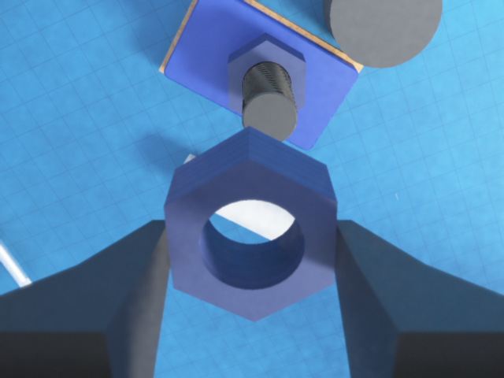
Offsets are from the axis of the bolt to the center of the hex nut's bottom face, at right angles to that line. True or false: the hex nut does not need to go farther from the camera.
False
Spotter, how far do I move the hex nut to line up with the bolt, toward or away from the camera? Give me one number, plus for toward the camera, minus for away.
-7.8 mm
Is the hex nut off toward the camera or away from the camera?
toward the camera
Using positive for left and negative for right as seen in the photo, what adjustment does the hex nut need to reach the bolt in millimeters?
-7.0 mm
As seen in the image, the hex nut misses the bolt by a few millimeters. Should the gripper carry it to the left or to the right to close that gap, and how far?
To the right, 7.0 mm
